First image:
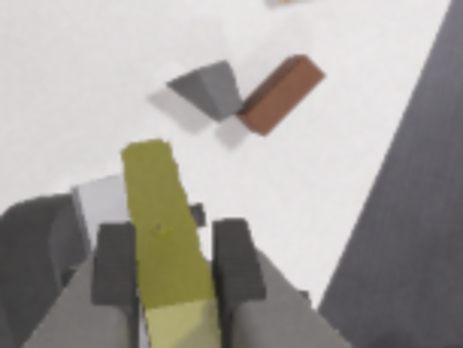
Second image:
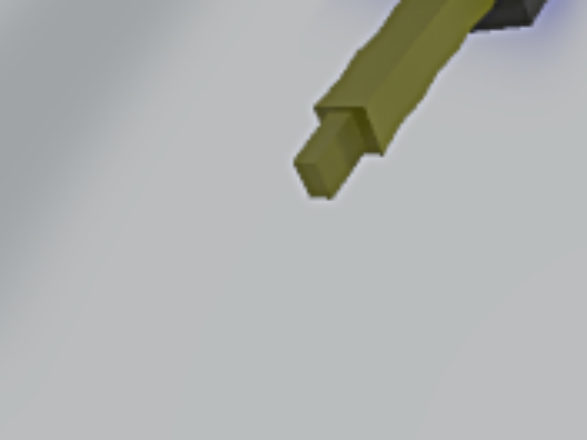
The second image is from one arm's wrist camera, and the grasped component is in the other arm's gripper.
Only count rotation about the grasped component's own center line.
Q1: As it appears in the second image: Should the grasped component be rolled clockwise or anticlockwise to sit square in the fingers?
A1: anticlockwise
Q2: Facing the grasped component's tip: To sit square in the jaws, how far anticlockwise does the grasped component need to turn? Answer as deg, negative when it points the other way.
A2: 7
